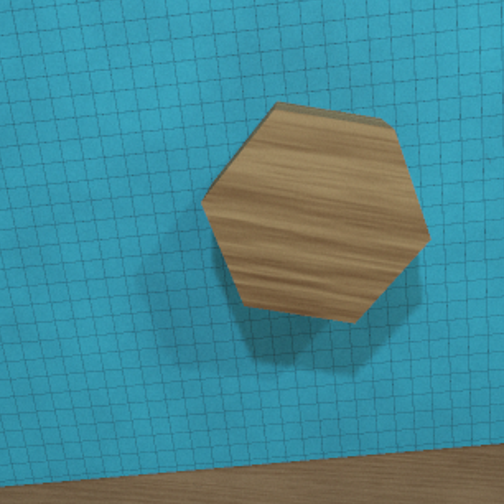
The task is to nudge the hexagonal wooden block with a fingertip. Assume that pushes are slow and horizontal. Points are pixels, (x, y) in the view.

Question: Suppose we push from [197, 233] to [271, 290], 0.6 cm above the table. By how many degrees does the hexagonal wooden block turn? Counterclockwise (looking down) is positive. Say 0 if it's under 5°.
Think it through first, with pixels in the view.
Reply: In the view, it goes mostly right.
The center of mass is at [314, 209]. Projected to the push's height, it's at [313, 201].
The push's line passes below the center of mass.
Pushing right, below the center of mass, turns it counterclockwise.
Answer: 22
